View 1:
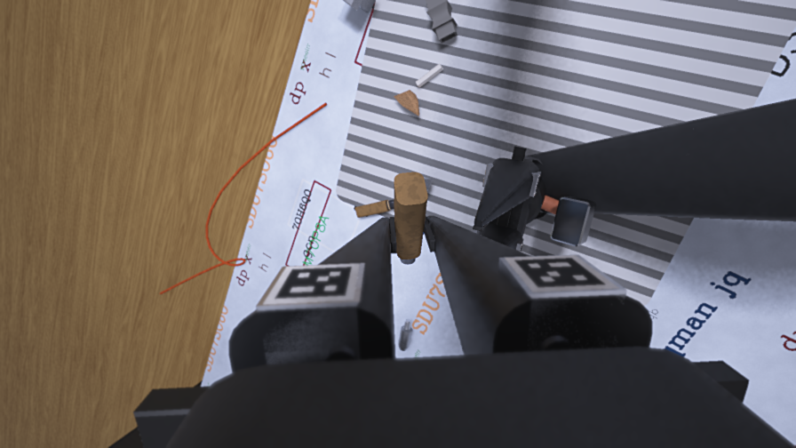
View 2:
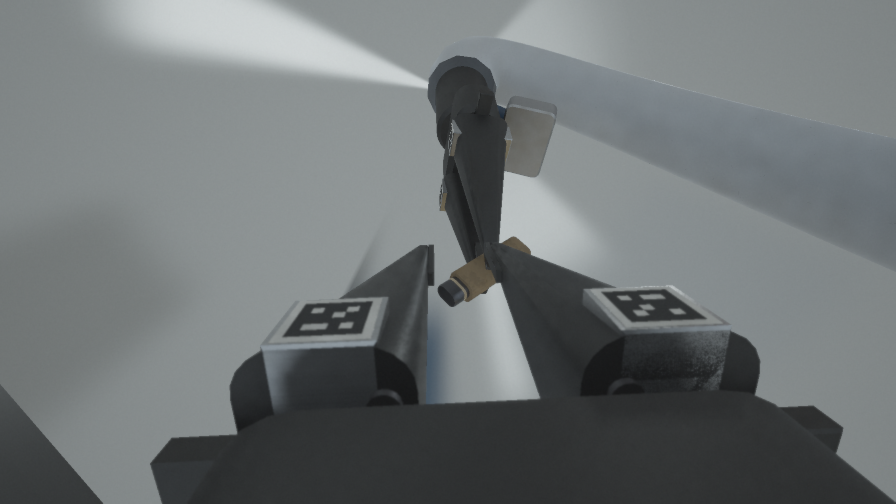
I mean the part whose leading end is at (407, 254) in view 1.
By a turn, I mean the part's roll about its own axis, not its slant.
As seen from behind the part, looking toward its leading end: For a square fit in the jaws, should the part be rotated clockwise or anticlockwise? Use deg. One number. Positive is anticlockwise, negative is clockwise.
-5
